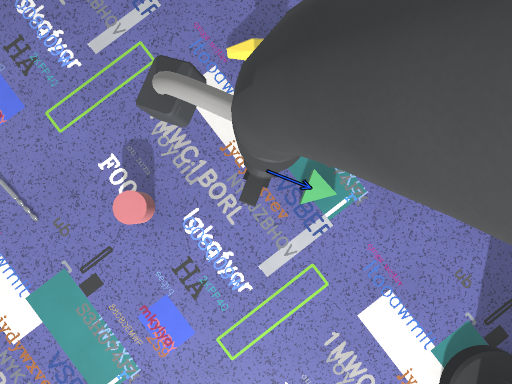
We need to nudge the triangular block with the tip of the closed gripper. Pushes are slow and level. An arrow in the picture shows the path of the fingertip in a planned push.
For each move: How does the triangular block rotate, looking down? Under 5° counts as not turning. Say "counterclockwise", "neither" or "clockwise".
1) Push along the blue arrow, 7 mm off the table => neither
